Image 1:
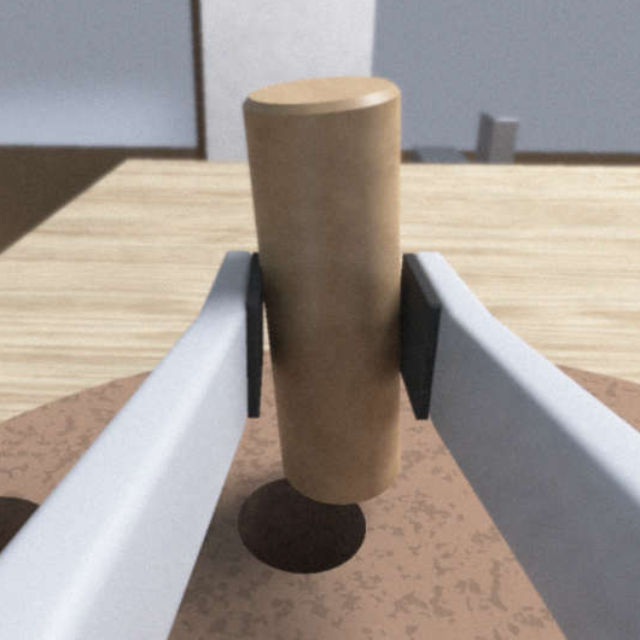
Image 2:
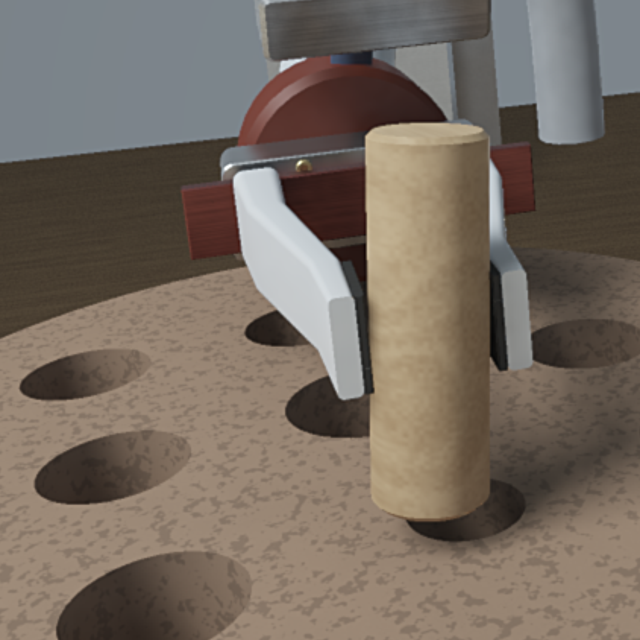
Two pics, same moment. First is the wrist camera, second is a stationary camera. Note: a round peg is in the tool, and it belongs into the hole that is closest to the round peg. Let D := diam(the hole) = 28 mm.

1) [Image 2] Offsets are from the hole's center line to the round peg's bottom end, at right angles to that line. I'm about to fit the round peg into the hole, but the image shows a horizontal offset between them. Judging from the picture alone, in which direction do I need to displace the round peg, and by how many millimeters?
Right, 8 mm.
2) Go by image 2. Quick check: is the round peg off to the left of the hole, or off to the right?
It's off to the left.
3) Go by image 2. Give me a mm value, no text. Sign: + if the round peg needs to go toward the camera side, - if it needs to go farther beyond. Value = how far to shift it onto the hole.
-9
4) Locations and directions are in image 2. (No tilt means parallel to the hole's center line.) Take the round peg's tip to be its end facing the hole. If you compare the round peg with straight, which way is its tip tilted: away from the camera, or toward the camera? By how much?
Toward the camera, 4 degrees
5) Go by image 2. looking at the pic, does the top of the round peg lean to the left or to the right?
right
